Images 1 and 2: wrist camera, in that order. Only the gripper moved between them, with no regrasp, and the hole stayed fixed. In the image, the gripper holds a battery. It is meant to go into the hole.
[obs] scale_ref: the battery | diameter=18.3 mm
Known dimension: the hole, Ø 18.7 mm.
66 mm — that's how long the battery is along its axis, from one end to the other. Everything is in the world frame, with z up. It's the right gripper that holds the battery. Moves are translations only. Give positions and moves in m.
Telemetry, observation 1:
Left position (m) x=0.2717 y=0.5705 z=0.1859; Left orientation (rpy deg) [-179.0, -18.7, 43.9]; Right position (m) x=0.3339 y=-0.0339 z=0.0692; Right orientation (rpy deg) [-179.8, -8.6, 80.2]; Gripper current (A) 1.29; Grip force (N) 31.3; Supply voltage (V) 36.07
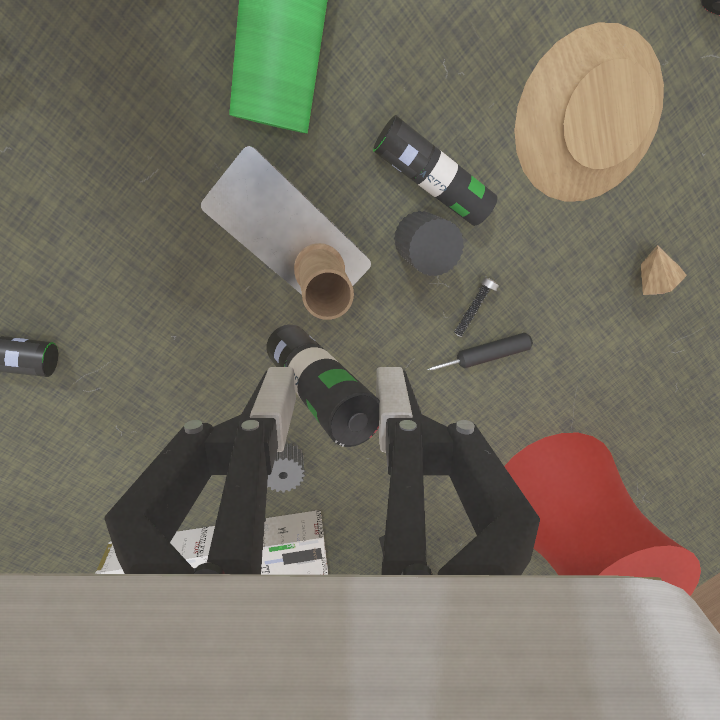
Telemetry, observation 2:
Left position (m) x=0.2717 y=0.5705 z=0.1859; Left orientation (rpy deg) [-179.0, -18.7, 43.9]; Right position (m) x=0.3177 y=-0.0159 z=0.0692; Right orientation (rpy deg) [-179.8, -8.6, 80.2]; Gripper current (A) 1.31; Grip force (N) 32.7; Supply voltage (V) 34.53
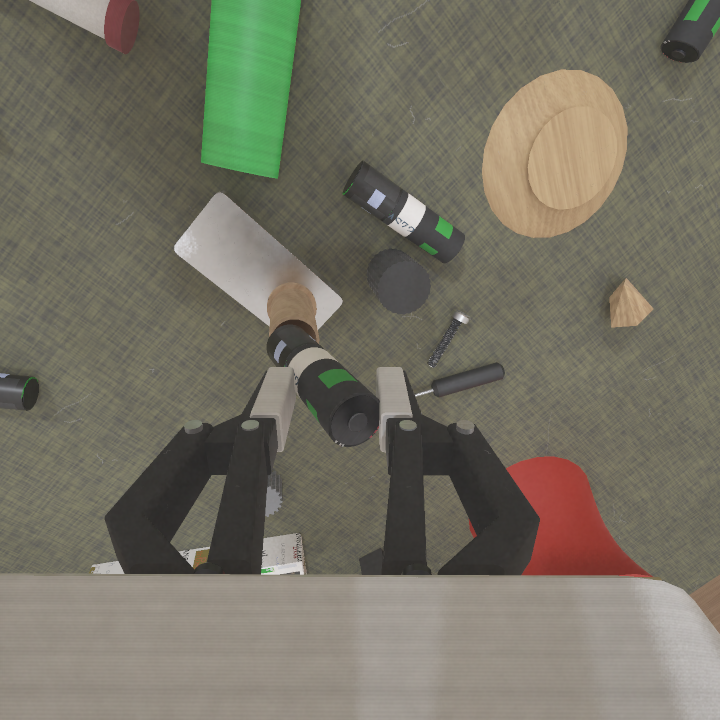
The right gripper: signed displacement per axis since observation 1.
x=-0.0162 y=0.0180 z=0.0000
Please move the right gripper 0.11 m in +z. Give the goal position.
x=0.3177 y=-0.0159 z=0.1792
